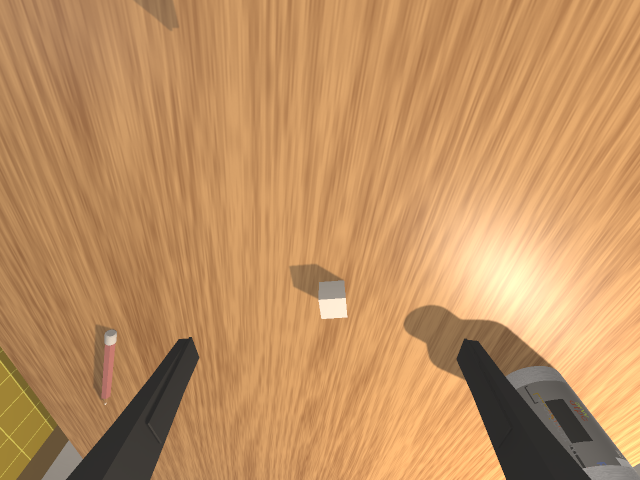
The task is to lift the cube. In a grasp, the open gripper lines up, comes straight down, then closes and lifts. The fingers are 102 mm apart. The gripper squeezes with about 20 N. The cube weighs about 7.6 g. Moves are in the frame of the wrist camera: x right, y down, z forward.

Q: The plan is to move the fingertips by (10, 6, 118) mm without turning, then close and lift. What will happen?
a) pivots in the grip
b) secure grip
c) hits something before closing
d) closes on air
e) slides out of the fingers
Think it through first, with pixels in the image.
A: Open fingertips: (273, 299) and (399, 299)
Their height above the table: 7 mm
Way in: clear.
The fingers overlap it by 14 mm from their tips.
Width at the pads: 20 mm
Once gripped, the pads press on it head-on.
Weight: about 7.6 g
Center of mass: (332, 299), 4 mm horizontally from the middle of where it's gripped
The pads can hold that.
Answer: b

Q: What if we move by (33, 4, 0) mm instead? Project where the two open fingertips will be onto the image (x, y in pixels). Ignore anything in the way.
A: (279, 357) and (545, 359)

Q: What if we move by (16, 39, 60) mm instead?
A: (266, 373) and (435, 375)
